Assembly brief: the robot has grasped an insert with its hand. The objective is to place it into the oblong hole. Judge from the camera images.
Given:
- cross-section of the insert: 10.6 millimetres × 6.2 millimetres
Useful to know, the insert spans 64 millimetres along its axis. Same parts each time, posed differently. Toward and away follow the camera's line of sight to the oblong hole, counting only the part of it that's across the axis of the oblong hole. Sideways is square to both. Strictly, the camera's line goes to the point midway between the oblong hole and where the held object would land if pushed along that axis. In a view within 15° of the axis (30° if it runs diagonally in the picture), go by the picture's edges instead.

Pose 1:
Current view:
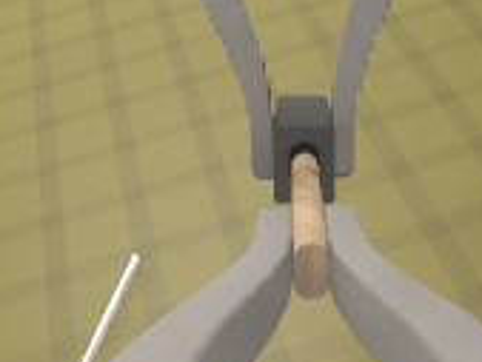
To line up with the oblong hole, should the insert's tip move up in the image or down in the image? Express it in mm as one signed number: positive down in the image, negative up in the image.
0.0
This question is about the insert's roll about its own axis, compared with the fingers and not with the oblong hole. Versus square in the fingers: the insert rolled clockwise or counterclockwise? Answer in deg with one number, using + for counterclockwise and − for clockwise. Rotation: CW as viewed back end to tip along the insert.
0
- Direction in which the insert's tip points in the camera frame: [-0.01, -0.33, 0.94]
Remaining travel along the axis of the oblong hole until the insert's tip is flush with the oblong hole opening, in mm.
Unclear when looking along the axis: roughly 5 to 26 mm. A look from the side would help.

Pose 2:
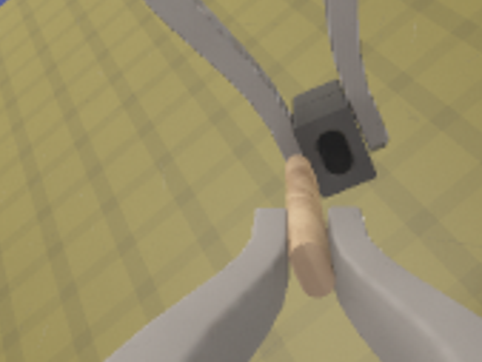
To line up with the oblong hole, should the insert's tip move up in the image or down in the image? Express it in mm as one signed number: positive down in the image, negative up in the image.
-3.6
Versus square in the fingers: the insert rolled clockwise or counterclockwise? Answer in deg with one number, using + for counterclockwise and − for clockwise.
+23
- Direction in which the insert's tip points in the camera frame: [-0.03, -0.32, 0.95]
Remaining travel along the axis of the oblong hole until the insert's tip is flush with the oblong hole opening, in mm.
Unclear when looking along the axis: roughly 5 to 26 mm. A look from the side would help.

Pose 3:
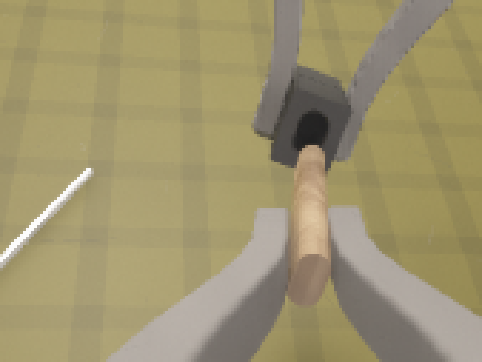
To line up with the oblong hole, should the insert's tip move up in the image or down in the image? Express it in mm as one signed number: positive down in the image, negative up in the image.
-5.2
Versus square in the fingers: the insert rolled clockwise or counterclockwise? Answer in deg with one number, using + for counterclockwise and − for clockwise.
-20
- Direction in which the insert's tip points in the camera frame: [0.01, -0.39, 0.92]
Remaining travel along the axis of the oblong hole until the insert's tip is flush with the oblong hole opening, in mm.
Unclear when looking along the axis: roughly 9 to 30 mm. A look from the side would help.

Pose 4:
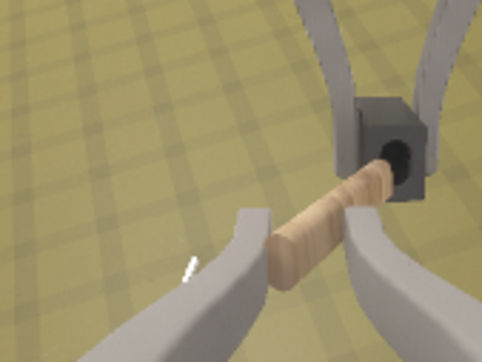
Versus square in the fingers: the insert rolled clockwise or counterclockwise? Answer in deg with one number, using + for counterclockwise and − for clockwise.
+5
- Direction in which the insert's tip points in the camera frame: [0.36, -0.28, 0.89]
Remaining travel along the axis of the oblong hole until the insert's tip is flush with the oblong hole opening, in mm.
Unclear from this far: roughly 8 to 29 mm. A closer look would settle it.

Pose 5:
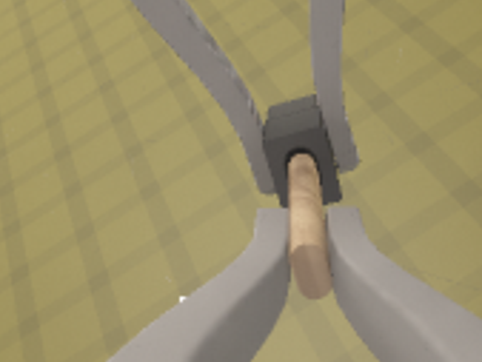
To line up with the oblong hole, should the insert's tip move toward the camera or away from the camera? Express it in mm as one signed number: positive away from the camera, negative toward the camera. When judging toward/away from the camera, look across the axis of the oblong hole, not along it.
+0.1
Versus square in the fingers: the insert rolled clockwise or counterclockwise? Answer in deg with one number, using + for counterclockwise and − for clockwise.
+16
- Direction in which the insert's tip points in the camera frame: [-0.01, -0.33, 0.94]
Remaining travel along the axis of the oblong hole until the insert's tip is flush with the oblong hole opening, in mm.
Unclear from this far: roughly 0 to 20 mm. A closer look would settle it.
